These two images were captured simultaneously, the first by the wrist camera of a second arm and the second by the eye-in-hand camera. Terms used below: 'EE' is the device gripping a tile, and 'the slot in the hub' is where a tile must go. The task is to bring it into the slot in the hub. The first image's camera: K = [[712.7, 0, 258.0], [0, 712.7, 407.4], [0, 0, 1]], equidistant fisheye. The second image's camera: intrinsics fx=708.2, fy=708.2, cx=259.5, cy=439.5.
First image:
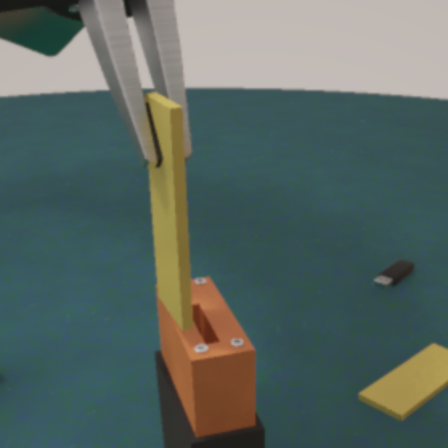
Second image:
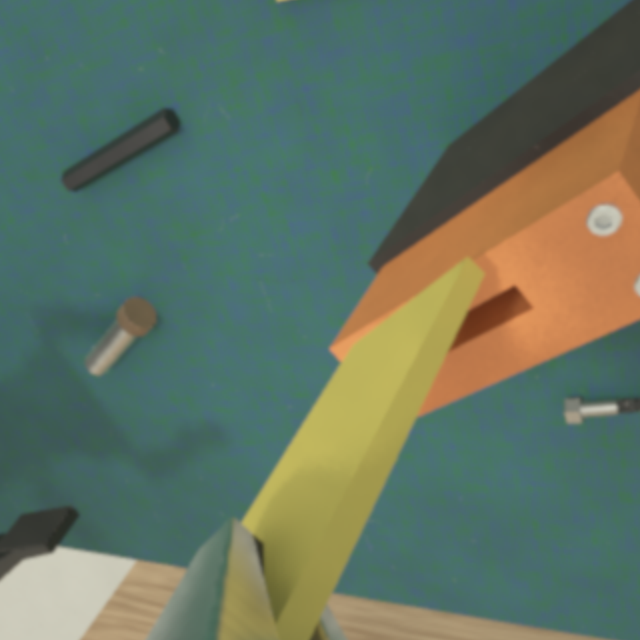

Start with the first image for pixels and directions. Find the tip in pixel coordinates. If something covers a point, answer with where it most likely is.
(175, 312)

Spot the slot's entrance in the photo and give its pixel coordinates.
(202, 323)

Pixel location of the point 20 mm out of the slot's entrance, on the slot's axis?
(199, 279)

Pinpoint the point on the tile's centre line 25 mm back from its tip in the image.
(171, 255)

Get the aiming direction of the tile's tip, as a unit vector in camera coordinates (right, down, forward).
[0.00, 0.81, 0.59]

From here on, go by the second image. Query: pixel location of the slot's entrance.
(452, 335)

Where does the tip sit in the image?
(413, 311)

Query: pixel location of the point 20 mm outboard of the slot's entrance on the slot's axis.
(422, 396)

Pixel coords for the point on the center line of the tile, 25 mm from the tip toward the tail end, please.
(368, 391)

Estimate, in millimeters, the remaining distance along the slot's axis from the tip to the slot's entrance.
6.4 mm

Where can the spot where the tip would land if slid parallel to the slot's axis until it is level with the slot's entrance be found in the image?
(423, 294)

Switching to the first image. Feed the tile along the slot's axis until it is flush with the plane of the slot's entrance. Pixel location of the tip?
(176, 326)

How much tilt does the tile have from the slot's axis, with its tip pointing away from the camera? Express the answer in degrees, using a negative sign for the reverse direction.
0.0

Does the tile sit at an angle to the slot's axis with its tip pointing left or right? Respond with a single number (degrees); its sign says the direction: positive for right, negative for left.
0.0

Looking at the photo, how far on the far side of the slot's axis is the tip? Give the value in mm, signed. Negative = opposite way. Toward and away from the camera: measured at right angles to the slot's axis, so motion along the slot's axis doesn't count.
-1.1

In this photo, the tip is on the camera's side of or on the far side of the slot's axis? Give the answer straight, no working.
Camera's side

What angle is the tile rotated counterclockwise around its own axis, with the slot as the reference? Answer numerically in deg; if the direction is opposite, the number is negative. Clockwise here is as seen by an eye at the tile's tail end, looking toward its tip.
+5.3

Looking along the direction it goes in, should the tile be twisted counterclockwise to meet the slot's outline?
No.
